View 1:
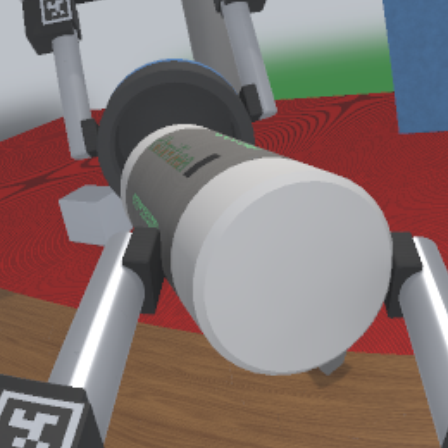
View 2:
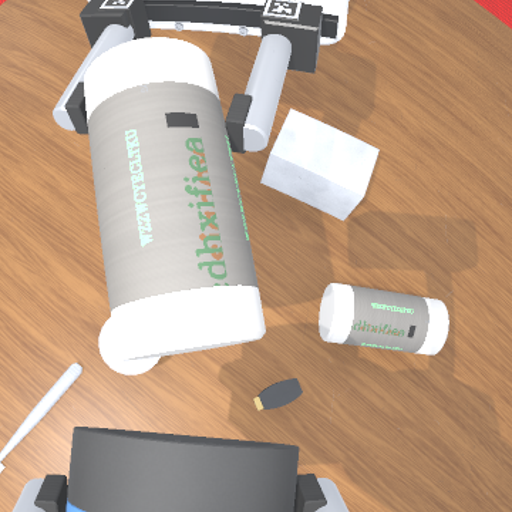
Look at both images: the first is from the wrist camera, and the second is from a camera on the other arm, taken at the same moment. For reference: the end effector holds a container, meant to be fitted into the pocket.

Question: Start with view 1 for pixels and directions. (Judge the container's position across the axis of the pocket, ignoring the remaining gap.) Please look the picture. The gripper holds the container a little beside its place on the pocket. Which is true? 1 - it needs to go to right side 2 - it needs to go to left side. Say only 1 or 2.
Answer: 2
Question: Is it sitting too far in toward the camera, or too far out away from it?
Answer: Too far out away from it
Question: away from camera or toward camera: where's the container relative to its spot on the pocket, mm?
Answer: away from camera, 7.0 mm
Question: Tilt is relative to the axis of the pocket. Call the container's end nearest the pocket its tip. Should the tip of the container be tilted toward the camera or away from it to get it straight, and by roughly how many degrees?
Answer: Toward the camera, 9°
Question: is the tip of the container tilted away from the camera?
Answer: yes
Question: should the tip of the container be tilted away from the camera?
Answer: no
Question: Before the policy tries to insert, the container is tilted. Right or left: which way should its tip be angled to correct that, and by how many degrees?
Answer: Right, 13 degrees
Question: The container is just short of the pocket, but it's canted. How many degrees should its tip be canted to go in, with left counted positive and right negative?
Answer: -13°
